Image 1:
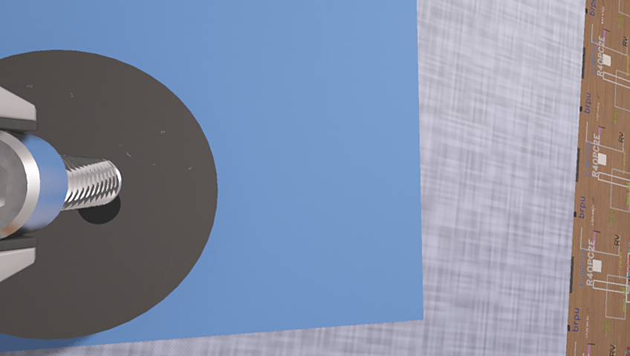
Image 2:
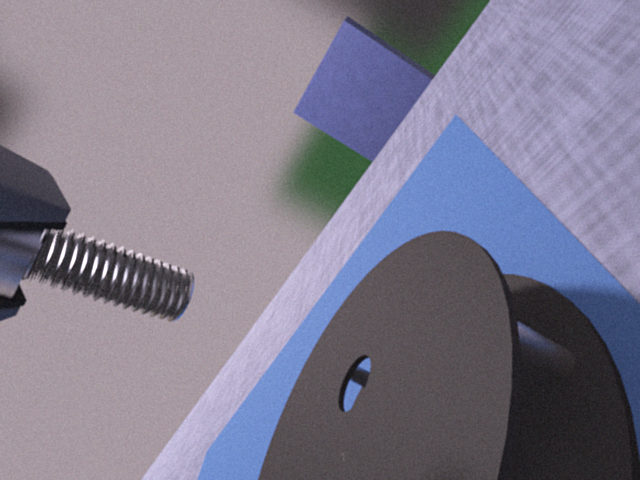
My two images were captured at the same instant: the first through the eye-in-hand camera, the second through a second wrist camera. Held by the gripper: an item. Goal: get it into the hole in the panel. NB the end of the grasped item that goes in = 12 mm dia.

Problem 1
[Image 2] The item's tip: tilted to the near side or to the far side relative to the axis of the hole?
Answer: far side
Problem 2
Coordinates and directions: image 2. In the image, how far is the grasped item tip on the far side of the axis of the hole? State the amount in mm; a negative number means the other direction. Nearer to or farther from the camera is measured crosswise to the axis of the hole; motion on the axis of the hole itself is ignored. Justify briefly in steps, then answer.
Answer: Tip at (182, 296), hole at (353, 382)
Gap along the axis ≈ 42.1 mm
Pushed straight in, it lands at (345, 379)
Its miss has a component of 9.2 px to the far side
Scale that way ≈ 1.64 px/mm
Offset = 9.2 / 1.64 = 5.6 mm
Final answer: 5.6
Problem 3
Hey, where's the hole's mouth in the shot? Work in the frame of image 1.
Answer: (98, 204)
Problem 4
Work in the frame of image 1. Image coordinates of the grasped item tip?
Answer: (98, 181)
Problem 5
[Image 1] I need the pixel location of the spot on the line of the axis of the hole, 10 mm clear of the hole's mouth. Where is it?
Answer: (95, 202)
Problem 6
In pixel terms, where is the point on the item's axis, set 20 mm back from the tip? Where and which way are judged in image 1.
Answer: (49, 183)
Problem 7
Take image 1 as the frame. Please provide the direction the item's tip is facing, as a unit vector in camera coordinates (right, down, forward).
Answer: [0.02, 0.00, 1.00]
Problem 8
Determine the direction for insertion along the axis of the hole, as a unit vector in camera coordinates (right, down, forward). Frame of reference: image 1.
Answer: [-0.34, 0.10, 0.94]
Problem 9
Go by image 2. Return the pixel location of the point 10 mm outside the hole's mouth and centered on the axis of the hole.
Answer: (315, 363)
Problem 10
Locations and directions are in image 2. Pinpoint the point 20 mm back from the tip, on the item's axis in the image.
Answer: (86, 266)
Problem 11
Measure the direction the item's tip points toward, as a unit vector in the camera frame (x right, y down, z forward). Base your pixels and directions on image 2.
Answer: [0.77, 0.37, 0.53]
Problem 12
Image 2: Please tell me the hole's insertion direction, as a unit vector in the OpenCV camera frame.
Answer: [0.86, 0.48, 0.18]
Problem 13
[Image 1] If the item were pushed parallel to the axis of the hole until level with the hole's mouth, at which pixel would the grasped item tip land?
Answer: (113, 193)
